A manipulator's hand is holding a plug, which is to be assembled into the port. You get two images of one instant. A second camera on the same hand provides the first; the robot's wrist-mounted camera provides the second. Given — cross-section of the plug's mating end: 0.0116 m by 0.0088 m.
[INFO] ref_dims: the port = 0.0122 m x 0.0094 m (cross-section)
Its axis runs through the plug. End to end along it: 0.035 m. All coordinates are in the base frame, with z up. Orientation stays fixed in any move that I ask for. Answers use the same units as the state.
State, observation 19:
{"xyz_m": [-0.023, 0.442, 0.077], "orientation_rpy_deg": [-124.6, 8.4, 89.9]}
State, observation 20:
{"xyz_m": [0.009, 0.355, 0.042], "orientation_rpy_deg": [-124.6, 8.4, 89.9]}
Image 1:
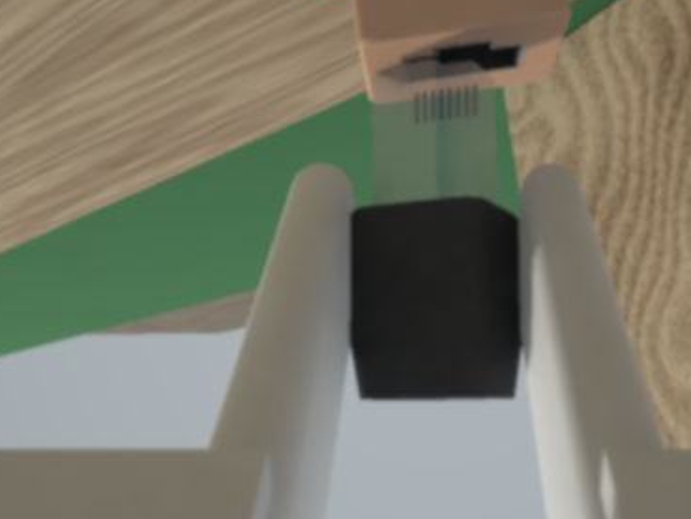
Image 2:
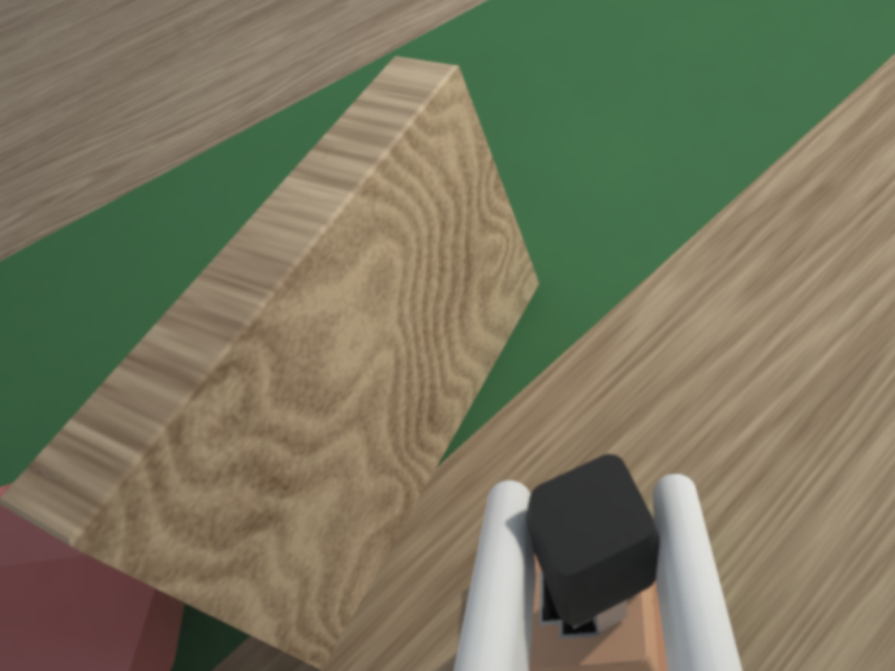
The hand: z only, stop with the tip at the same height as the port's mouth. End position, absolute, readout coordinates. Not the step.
[0.009, 0.355, 0.041]
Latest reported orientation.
[-124.6, 8.4, 89.9]
